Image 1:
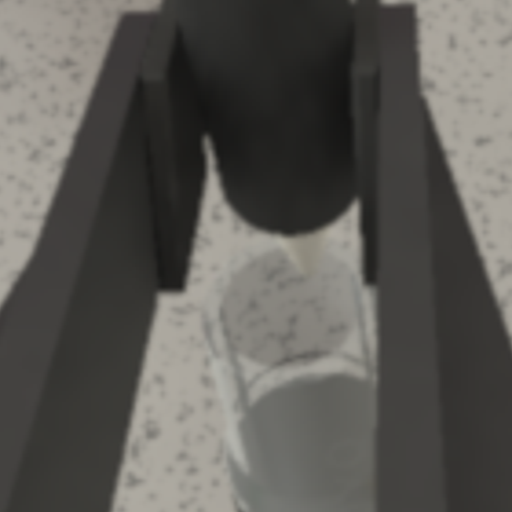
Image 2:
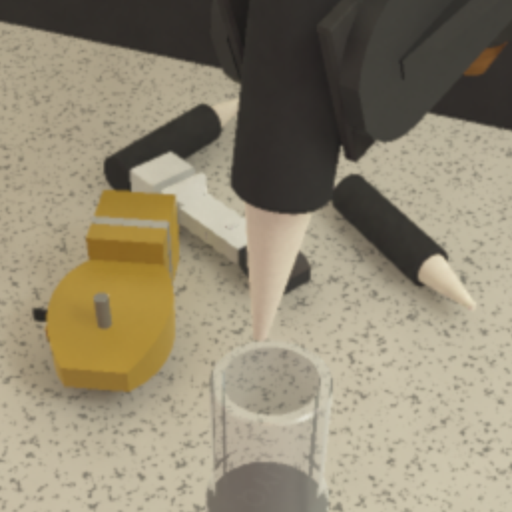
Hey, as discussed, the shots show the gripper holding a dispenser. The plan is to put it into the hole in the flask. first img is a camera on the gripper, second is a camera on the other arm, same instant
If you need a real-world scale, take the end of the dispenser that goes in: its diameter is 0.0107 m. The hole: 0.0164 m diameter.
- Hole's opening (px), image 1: (290, 304)
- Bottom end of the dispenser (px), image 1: (309, 267)
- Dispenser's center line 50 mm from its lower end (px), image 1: (271, 34)
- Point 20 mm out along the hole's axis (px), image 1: (269, 196)
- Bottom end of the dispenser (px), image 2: (259, 338)
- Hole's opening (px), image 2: (271, 379)
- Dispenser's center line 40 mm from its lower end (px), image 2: (297, 76)
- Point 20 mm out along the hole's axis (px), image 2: (274, 280)
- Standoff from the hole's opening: 7.1 mm
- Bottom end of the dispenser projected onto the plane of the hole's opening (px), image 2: (258, 371)
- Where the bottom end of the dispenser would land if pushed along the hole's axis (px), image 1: (315, 304)
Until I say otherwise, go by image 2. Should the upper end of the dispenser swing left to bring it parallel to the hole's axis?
Yes
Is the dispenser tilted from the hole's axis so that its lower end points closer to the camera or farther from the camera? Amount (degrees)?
Closer, 10.7°
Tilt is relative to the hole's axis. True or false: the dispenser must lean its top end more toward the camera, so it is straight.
True
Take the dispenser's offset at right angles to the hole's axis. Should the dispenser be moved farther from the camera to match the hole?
No
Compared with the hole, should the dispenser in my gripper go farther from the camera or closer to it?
It should go closer to the camera.
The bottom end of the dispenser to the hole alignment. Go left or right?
Right
